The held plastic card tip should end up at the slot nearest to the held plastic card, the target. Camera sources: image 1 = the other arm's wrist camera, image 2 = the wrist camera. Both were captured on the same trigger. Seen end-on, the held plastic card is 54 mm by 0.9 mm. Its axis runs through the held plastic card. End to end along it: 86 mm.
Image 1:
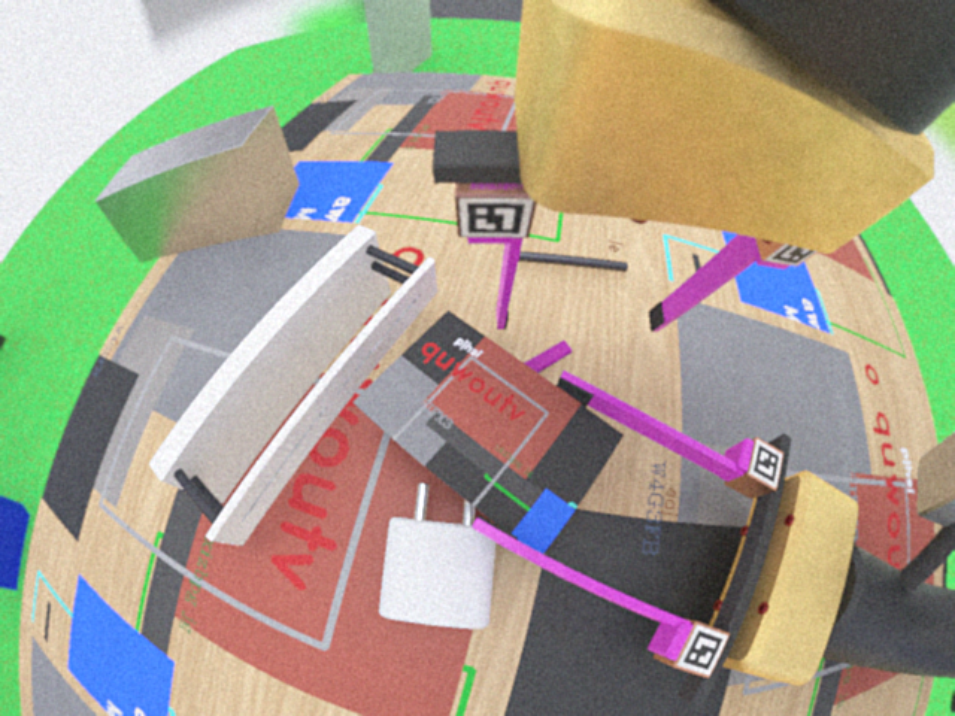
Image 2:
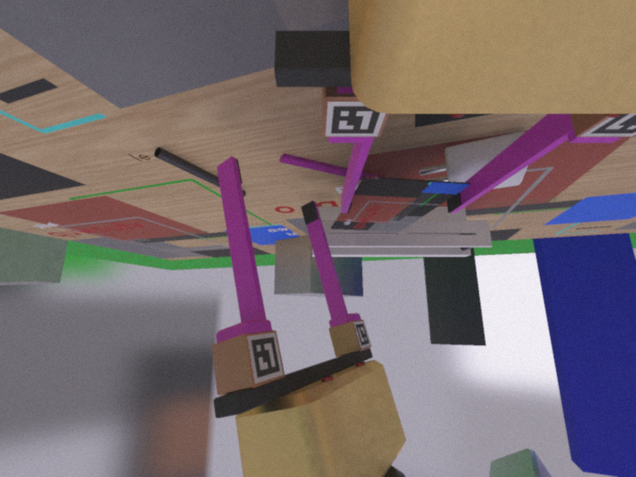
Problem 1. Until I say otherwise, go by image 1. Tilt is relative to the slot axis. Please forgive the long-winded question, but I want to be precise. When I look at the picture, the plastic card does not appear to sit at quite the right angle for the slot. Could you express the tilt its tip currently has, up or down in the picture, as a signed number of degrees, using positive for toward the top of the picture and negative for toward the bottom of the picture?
+7.7°

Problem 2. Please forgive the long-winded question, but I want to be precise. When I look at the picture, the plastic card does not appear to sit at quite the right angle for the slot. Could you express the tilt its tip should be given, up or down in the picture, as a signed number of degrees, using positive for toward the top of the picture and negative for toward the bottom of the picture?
-7.7°
